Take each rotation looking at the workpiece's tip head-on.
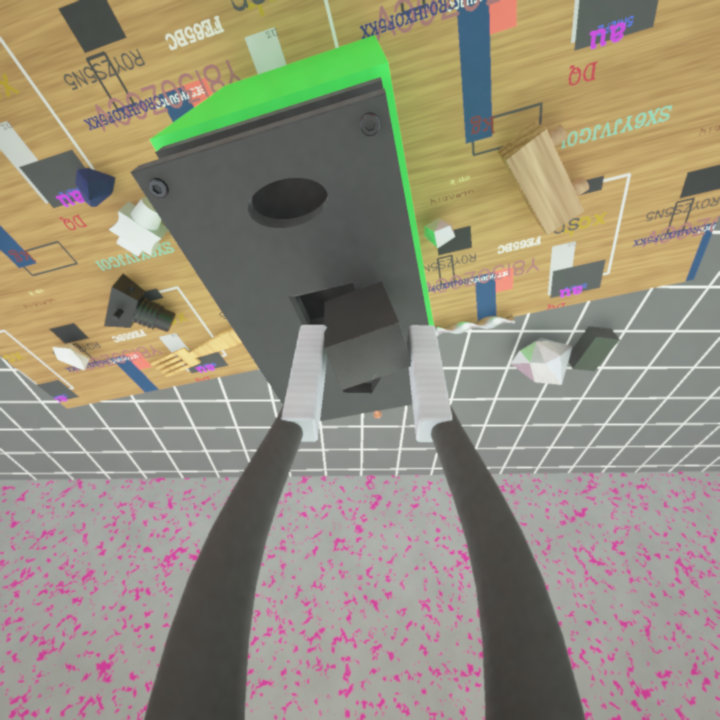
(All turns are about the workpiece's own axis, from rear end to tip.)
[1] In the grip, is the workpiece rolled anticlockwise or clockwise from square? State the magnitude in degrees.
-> 19° clockwise
